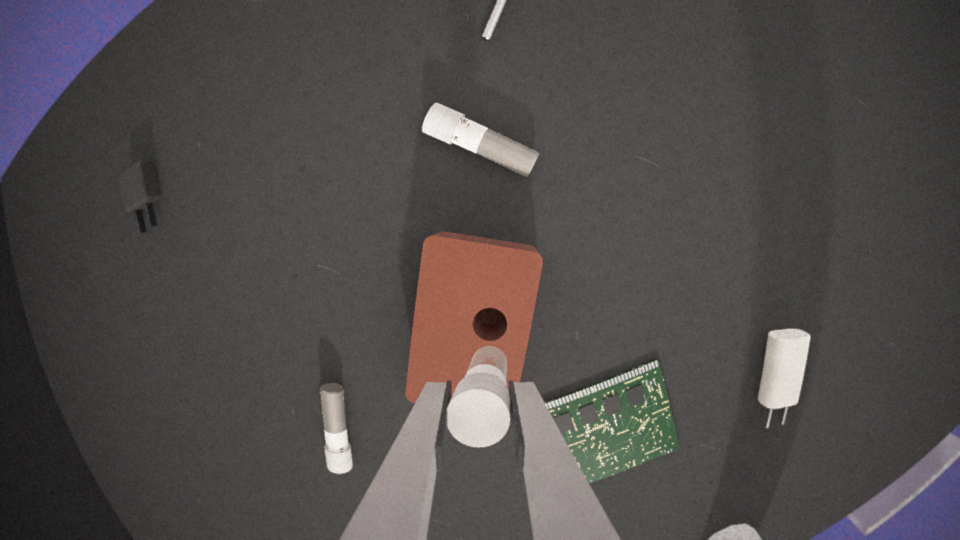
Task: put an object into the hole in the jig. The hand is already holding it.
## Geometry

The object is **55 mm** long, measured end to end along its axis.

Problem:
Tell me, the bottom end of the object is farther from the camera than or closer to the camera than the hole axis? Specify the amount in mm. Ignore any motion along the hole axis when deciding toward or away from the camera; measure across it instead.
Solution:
Farther, 5.4 mm

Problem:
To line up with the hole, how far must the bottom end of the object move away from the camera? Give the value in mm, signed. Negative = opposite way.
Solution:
-5.4

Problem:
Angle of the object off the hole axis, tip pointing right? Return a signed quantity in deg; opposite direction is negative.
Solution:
+1

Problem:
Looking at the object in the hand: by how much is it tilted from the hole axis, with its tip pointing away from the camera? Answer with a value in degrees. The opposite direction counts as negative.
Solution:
+7

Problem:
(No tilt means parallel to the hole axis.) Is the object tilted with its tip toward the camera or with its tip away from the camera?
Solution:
It's tilted 7° with its tip away from the camera.
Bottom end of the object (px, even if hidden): (489, 362)
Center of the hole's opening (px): (489, 324)
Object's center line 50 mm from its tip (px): (479, 412)
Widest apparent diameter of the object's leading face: 32 px
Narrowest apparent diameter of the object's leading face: 30 px
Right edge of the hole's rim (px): (507, 326)
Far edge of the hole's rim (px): (487, 340)
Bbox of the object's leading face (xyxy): [473, 347, 505, 377]
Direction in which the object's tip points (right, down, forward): [0.07, -0.04, 1.00]
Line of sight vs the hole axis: 17°
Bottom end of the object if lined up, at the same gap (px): (486, 348)
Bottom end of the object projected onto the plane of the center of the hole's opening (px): (492, 336)
